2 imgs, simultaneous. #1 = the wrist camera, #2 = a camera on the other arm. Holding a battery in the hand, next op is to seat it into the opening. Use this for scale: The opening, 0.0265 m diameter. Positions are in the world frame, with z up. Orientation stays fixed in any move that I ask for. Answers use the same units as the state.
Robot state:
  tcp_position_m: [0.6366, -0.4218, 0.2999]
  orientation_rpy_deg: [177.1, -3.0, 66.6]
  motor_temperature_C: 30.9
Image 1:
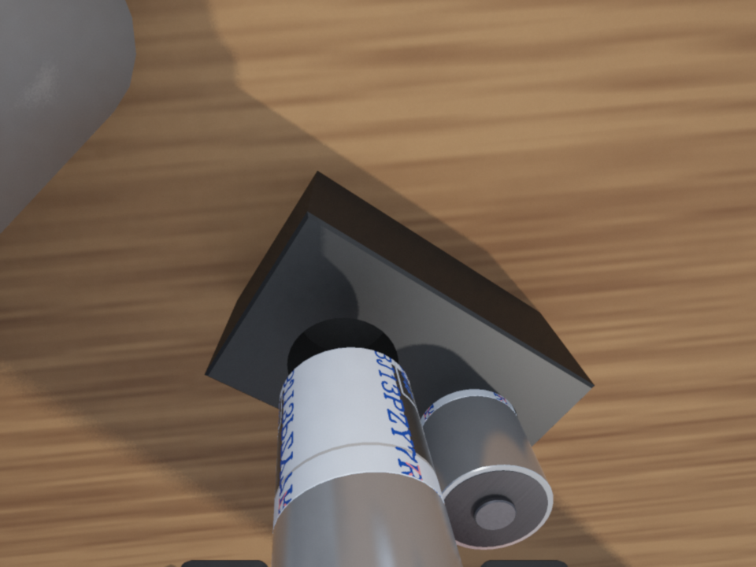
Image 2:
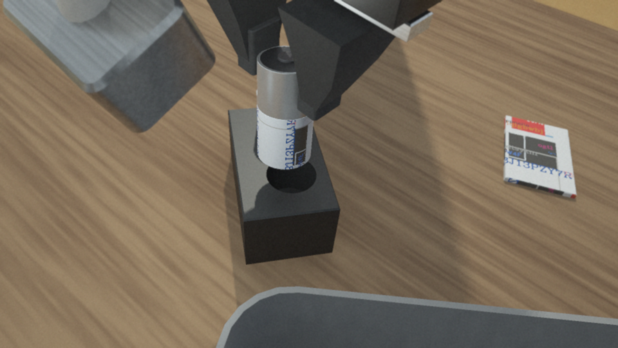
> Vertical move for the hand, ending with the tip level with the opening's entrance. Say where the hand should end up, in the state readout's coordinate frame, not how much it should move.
[0.6366, -0.4218, 0.2816]
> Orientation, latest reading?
[177.1, -3.0, 66.6]
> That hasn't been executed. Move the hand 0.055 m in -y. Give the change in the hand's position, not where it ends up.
[0.0000, -0.0550, 0.0000]
